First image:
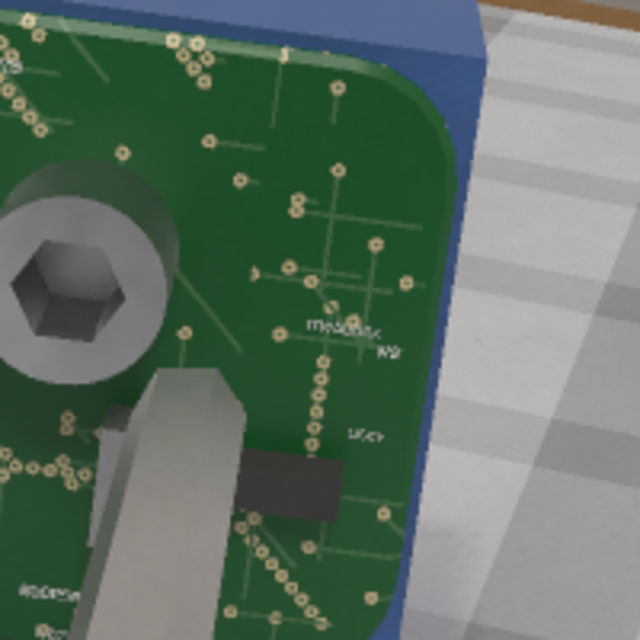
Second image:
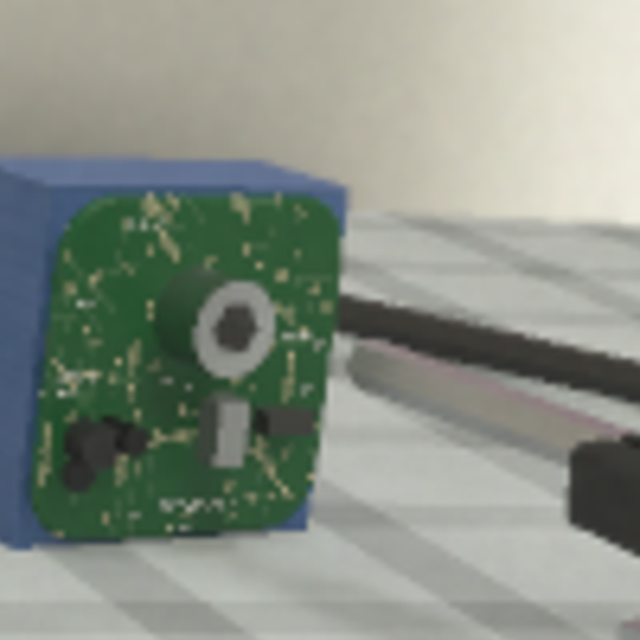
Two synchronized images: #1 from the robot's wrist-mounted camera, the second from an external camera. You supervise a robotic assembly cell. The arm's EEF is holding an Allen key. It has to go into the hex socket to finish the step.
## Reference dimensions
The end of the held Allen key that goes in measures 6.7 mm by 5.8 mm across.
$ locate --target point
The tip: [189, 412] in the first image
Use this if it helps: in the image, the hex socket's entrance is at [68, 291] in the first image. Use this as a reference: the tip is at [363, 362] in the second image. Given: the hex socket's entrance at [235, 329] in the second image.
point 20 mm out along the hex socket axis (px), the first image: [20, 408]
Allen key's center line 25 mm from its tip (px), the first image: [145, 610]
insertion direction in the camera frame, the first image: [0.00, -0.23, 0.97]
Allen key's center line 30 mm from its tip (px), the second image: [524, 421]
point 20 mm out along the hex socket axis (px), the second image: [334, 366]
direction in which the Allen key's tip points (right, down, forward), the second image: [-0.54, -0.21, 0.81]
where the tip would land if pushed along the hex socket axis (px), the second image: [291, 336]
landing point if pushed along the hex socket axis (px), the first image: [208, 325]

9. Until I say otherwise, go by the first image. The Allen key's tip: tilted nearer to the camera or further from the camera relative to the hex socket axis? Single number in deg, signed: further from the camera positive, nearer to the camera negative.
0

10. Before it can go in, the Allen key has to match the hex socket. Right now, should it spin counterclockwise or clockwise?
clockwise

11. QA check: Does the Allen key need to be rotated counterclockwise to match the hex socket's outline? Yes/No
No

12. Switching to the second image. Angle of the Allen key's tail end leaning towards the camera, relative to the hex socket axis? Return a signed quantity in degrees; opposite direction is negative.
0
